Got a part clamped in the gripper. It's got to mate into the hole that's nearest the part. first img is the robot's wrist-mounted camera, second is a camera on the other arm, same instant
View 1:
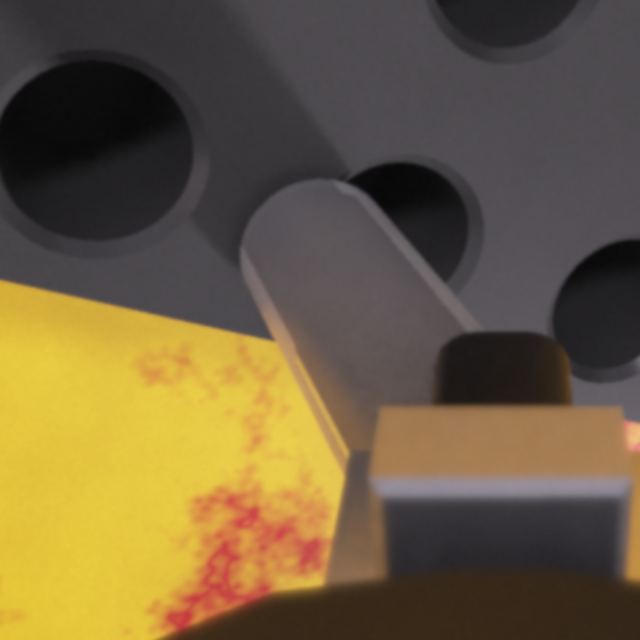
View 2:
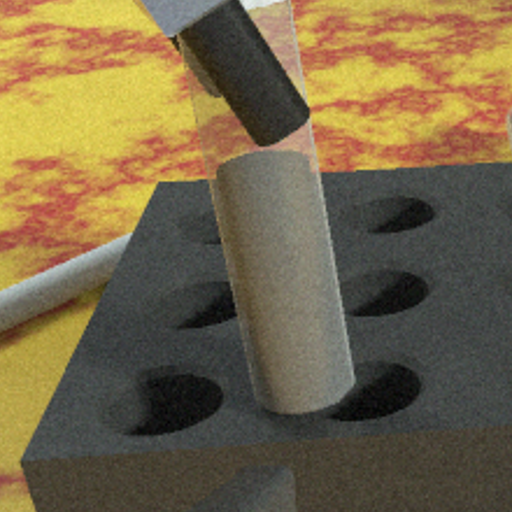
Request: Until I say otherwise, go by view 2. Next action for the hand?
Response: Move the part 13.9 mm right and 1.2 mm away from the camera. Then push it straight in.
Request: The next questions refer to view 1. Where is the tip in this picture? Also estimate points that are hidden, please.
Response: [315, 249]
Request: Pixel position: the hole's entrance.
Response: [395, 244]
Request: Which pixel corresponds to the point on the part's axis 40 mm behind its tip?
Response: [393, 366]
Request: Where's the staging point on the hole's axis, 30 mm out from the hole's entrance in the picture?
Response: [461, 330]
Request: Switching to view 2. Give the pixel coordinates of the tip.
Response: [305, 389]
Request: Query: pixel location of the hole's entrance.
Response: [364, 384]
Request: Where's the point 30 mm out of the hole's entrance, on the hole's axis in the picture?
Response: [348, 277]
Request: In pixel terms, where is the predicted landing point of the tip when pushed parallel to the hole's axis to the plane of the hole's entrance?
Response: [306, 397]
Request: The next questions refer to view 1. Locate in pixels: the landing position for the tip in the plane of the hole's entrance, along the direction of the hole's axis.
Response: [311, 244]
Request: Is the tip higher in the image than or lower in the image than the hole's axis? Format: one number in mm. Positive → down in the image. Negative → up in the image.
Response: -2.7
